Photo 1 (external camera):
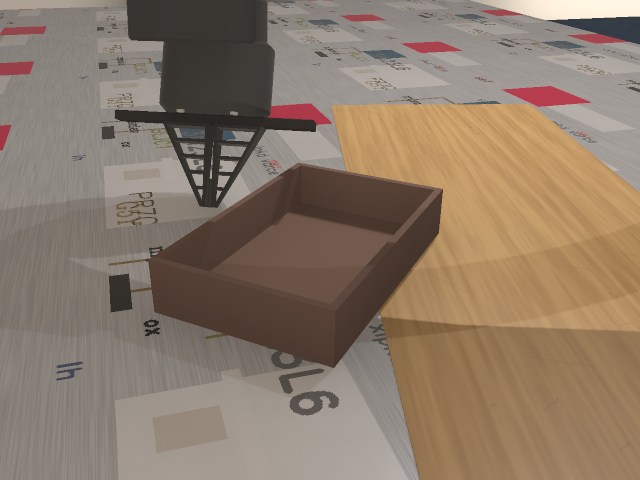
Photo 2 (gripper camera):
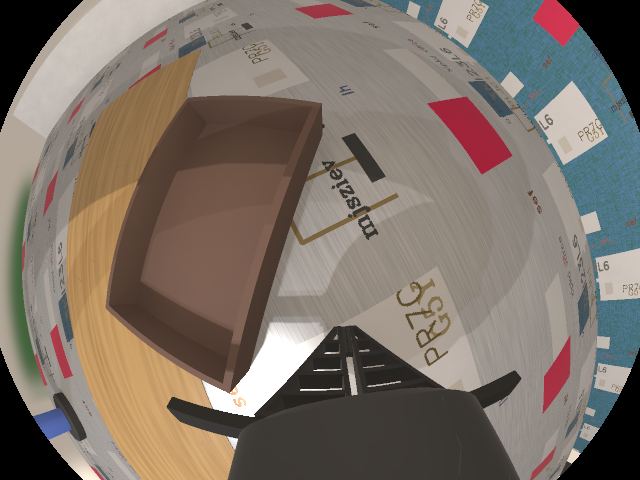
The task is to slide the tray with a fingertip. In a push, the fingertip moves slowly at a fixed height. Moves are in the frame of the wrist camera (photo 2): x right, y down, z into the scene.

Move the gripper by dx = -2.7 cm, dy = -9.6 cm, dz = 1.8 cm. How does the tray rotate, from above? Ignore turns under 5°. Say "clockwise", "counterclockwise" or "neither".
counterclockwise

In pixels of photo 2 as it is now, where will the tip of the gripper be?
(295, 153)

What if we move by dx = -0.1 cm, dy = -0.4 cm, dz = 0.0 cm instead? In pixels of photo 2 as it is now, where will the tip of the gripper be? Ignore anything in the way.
(342, 322)
